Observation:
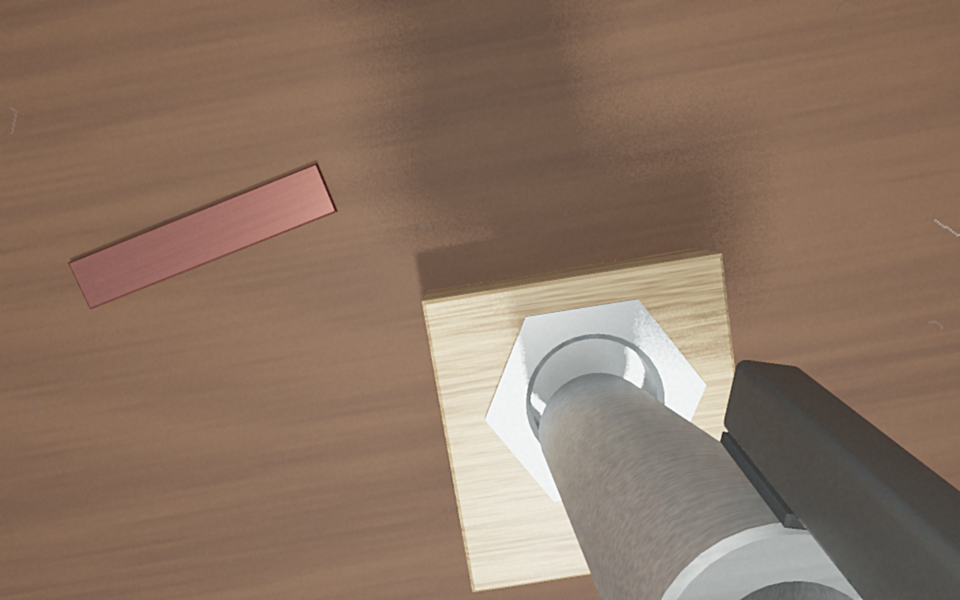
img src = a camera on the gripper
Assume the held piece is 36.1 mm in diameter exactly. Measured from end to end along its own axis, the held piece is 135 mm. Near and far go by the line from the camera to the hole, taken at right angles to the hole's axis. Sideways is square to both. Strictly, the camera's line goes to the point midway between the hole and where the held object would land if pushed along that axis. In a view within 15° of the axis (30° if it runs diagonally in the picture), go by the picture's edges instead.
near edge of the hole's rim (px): (565, 347)
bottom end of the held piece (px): (598, 432)
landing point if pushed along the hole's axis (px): (591, 418)
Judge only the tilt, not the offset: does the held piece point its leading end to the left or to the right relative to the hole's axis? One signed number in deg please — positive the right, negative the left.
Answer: -3.3
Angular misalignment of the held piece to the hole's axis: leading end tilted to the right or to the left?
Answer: left
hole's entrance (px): (595, 402)
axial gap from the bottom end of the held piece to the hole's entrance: 14 mm
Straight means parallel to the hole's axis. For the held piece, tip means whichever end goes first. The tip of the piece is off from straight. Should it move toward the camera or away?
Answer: toward
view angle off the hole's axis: 18.0°
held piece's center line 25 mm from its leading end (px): (614, 452)
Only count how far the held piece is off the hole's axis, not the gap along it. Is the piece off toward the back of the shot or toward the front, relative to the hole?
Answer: Toward the back
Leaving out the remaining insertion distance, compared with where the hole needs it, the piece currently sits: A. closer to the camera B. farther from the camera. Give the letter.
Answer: B
